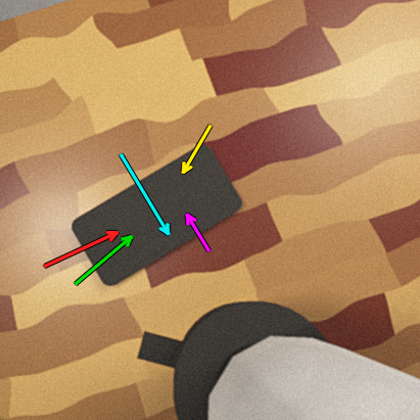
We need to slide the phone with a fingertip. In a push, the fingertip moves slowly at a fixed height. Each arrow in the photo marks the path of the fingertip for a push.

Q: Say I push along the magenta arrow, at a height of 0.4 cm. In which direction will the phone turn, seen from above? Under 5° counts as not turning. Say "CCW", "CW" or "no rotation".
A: CCW
